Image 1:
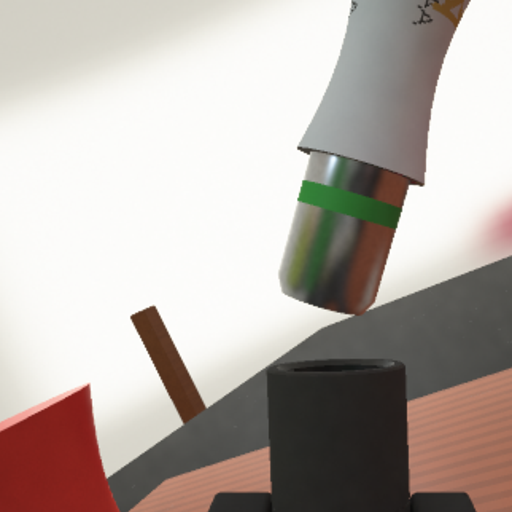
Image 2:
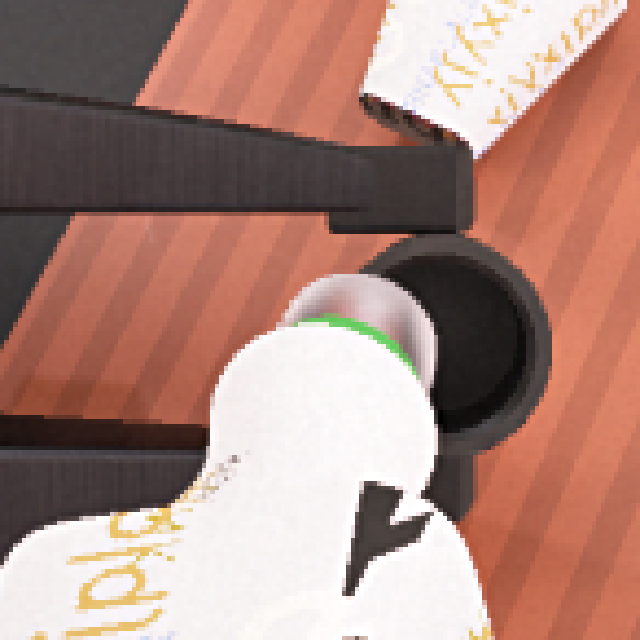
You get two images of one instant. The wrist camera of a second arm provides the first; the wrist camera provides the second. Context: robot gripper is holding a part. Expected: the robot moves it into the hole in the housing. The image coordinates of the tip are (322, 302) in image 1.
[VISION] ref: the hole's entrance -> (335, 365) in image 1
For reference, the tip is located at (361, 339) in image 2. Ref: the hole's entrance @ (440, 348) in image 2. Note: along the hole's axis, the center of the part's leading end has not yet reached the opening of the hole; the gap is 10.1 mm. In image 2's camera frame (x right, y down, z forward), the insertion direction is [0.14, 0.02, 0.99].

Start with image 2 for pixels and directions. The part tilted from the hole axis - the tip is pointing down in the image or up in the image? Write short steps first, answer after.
Tip at (361, 339)
50 mm back along its center line: (240, 622)
If it were straight, that would be at (329, 396)
The difference has a component of 235.6 px down in the image
At about 15.18 px/mm, that's 235.6 / 15.18 = 15.5 mm
Its back end leans asin(15.5 / 50) = 18° that way, so its tip points up in the image
Answer: Up
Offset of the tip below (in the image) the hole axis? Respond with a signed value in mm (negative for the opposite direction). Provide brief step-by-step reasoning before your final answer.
Tip at (361, 339), hole at (440, 348)
Gap along the axis ≈ 10.1 mm
Pushed straight in, it lands at (365, 331)
Its miss has a component of 15.9 px up in the image
Scale that way ≈ 10.14 px/mm
Offset = 15.9 / 10.14 = 1.6 mm
Answer: -1.6
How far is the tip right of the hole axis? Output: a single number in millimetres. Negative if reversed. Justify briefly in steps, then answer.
Tip at (361, 339), hole at (440, 348)
Gap along the axis ≈ 10.1 mm
Pushed straight in, it lands at (365, 331)
Its miss has a component of 74.7 px left
Scale that way ≈ 10.12 px/mm
Offset = 74.7 / 10.12 = 7.4 mm
Answer: -7.4
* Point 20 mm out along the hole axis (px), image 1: (331, 239)
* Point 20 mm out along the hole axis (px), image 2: (440, 366)
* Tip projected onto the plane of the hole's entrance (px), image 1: (324, 370)
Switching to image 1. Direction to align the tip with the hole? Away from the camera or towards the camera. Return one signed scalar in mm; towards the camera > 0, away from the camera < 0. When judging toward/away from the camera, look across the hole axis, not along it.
-7.3
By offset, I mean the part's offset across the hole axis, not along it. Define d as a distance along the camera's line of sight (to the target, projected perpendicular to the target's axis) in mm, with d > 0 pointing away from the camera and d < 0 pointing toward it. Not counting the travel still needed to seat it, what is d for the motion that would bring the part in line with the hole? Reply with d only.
7.3
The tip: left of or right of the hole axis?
Left
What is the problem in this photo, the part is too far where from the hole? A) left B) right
A
